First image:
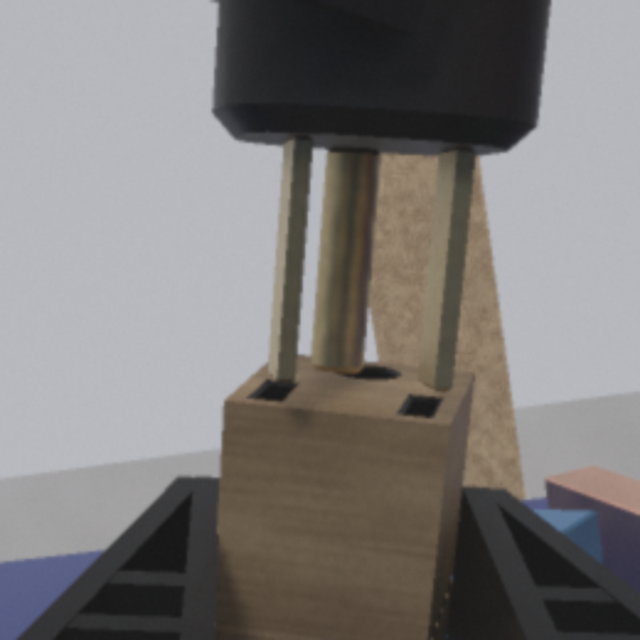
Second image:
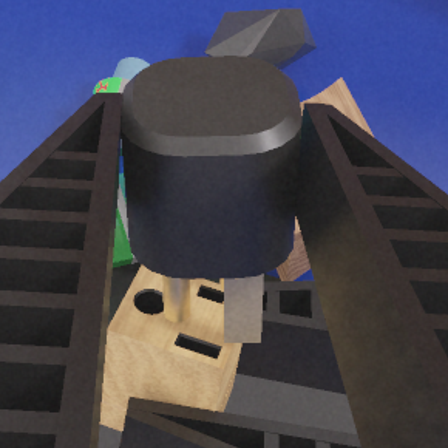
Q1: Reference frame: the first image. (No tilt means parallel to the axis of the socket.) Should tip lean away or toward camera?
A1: away
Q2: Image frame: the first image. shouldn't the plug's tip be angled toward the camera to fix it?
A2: no
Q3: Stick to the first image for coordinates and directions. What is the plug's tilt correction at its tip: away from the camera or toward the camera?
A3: The tip needs 7° away from the camera.
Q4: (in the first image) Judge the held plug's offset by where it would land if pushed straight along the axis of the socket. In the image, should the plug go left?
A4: No
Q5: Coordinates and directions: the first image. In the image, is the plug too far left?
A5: Yes
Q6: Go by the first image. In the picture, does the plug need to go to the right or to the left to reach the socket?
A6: It needs to go to the right.
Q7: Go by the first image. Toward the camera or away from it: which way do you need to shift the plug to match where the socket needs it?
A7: Away
